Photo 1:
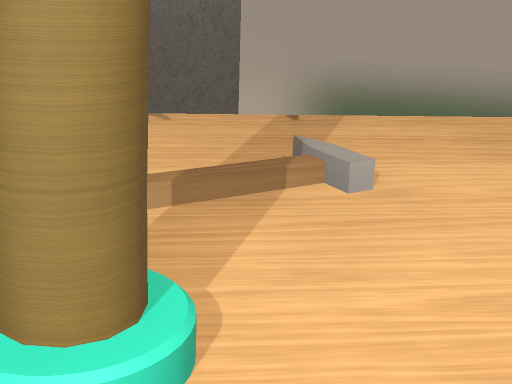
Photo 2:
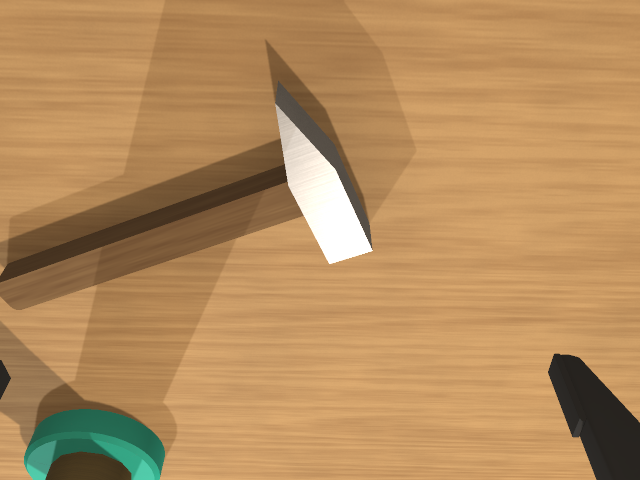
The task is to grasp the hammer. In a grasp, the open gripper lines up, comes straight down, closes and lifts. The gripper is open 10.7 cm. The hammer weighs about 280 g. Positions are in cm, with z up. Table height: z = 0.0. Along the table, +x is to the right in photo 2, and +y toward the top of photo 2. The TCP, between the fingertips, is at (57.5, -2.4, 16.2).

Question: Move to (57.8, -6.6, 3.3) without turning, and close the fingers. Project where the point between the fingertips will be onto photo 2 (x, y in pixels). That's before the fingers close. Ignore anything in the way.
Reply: (306, 186)

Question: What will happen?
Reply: The fingers miss it, and close on air.

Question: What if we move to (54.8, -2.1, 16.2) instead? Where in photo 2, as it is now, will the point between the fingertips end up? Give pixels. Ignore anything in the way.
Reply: (135, 356)

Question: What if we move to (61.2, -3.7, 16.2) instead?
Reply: (455, 406)

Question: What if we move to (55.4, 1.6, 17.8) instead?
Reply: (101, 261)

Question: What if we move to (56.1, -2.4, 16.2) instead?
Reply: (202, 365)
